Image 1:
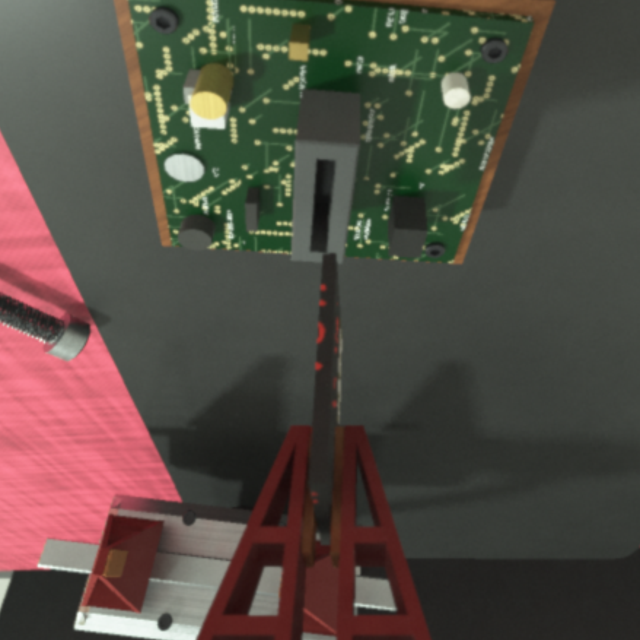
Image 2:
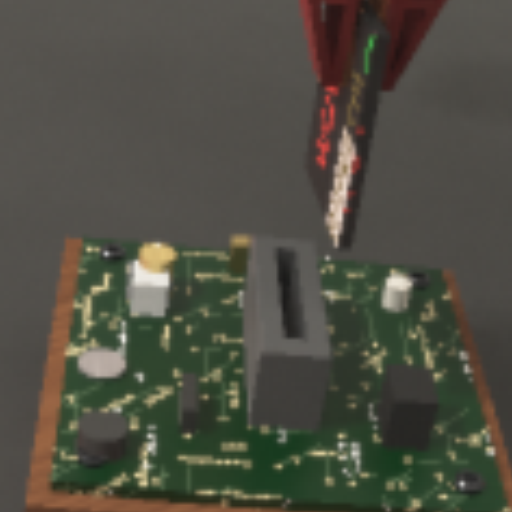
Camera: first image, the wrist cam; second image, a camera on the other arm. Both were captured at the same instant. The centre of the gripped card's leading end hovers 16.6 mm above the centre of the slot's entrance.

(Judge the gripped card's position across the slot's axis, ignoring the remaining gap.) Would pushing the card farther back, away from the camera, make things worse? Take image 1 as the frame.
Yes
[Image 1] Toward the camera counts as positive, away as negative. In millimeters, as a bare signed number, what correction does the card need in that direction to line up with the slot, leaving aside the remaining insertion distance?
3
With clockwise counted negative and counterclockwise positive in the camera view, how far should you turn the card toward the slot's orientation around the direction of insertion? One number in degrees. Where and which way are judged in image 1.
-6°
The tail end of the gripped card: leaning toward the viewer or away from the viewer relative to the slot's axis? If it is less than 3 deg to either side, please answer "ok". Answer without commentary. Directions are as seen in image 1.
ok
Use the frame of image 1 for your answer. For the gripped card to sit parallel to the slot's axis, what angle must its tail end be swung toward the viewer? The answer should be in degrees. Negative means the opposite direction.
0
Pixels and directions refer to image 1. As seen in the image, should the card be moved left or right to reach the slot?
Left
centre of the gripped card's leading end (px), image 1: (333, 297)
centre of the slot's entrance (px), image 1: (322, 209)
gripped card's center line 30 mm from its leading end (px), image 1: (324, 500)
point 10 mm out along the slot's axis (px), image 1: (319, 254)
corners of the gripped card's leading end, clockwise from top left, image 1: (322, 252), (336, 252), (341, 335), (330, 335)
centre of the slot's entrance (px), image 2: (290, 291)
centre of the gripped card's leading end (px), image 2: (326, 206)
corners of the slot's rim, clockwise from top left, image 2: (275, 247), (295, 249), (307, 340), (284, 338)
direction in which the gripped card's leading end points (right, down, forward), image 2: [-0.09, 0.85, 0.52]
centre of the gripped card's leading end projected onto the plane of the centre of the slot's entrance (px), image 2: (309, 301)
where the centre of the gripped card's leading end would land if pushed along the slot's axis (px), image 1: (336, 219)
